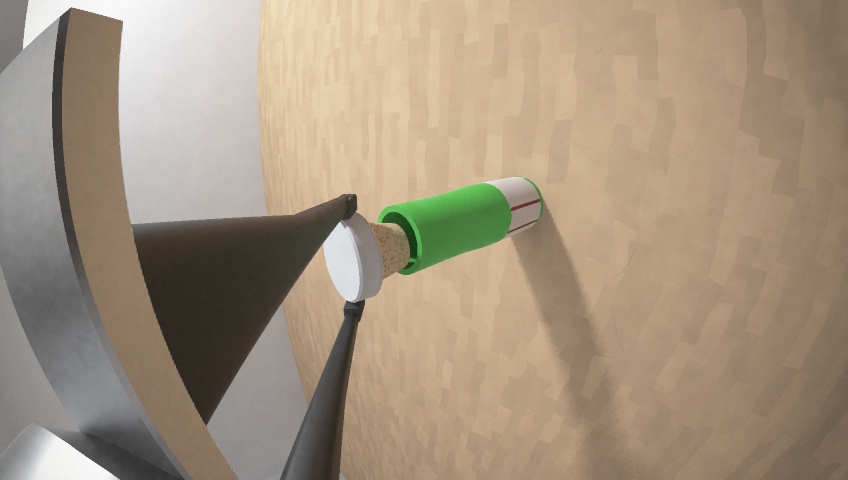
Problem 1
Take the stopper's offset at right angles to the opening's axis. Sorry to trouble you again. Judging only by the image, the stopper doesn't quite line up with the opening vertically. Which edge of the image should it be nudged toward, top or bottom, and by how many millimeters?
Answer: Top, 2.1 mm
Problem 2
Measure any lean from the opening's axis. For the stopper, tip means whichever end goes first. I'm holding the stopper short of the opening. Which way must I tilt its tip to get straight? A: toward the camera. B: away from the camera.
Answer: B
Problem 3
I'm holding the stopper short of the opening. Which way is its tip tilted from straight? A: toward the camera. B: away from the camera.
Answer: A
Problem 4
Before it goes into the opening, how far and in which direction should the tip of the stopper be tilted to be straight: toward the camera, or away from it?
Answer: 4.1° away from the camera
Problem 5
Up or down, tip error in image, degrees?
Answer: Down 3.3°
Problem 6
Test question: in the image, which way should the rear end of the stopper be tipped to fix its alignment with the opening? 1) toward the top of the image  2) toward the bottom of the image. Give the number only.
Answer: 2
